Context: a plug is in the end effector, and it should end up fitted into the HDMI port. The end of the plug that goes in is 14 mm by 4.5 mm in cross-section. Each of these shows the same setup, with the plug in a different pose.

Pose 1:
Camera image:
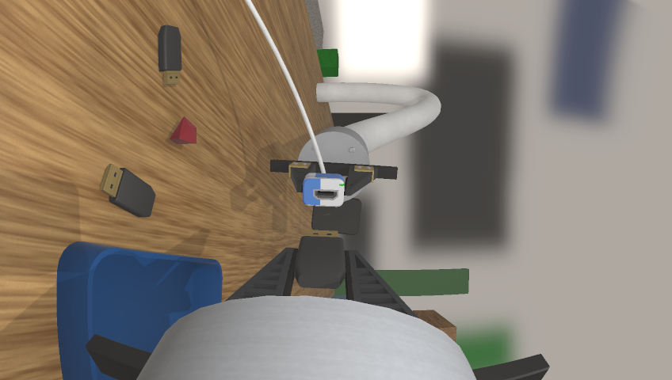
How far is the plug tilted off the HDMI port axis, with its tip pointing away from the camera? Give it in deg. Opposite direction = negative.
0.0
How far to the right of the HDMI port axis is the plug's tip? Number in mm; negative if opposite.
0.0
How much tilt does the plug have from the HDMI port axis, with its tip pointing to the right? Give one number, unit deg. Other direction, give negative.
0.0
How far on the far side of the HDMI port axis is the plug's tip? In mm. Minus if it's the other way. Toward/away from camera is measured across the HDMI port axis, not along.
0.0

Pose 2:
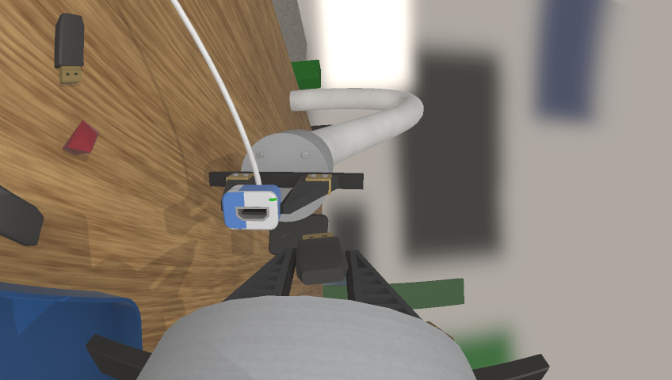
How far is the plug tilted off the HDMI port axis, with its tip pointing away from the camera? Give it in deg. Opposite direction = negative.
3.9
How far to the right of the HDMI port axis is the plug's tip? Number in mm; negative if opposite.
33.2
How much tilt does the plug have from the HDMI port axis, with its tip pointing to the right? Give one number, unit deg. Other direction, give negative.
-1.7

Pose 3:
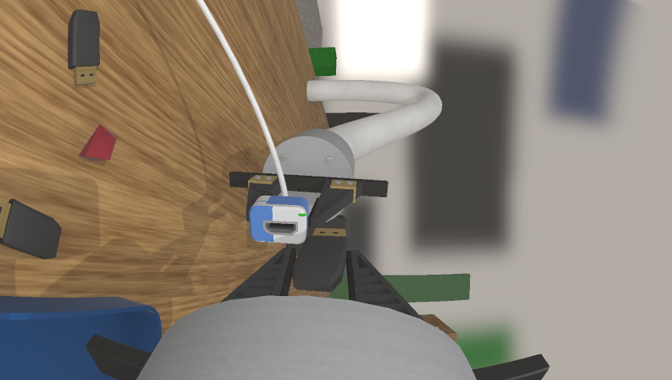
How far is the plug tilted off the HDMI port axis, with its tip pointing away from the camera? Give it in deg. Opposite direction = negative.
-6.1
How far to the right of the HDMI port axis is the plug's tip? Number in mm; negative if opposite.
23.6
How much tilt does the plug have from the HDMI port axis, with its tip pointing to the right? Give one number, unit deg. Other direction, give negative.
8.0

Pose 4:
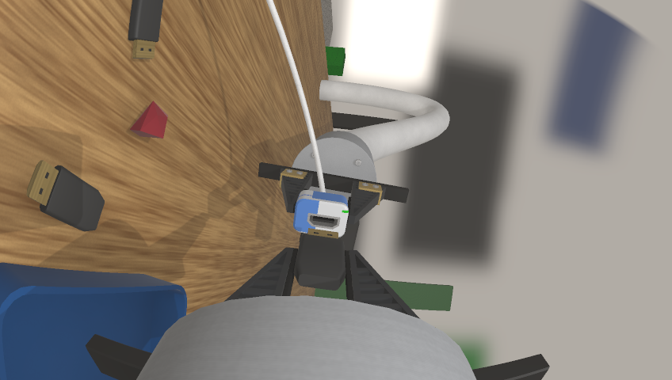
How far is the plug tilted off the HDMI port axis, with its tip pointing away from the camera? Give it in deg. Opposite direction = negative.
-0.2
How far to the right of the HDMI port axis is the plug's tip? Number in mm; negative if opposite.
0.1
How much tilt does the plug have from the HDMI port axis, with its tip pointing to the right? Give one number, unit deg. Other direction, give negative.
0.0
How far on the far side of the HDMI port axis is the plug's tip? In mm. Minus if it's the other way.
-0.1

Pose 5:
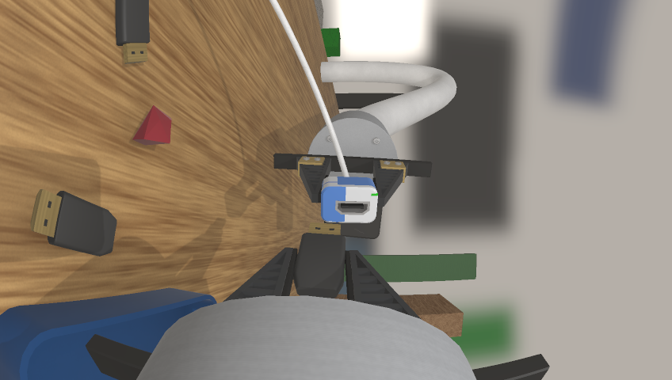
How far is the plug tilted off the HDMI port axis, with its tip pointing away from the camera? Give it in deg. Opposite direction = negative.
-10.1
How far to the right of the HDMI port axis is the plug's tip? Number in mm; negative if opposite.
-13.2
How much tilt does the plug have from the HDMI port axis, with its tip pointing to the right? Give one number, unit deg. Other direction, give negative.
3.9
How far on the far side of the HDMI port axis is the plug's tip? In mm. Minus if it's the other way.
4.4

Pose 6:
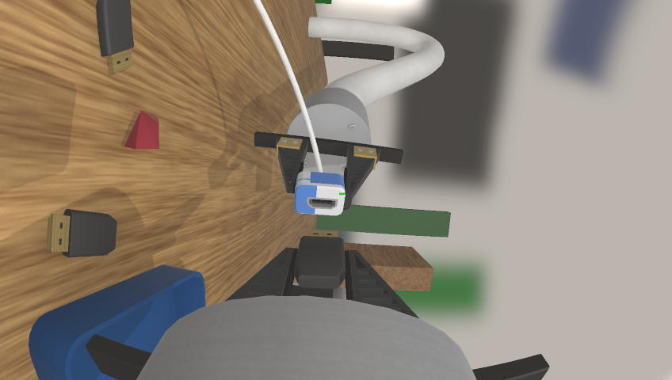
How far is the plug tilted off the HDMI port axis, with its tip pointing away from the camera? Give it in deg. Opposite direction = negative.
15.1
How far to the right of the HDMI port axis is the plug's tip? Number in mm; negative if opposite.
0.1
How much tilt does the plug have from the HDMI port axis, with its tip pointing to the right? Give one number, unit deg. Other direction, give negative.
2.1
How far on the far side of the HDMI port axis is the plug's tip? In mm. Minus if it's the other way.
-1.8
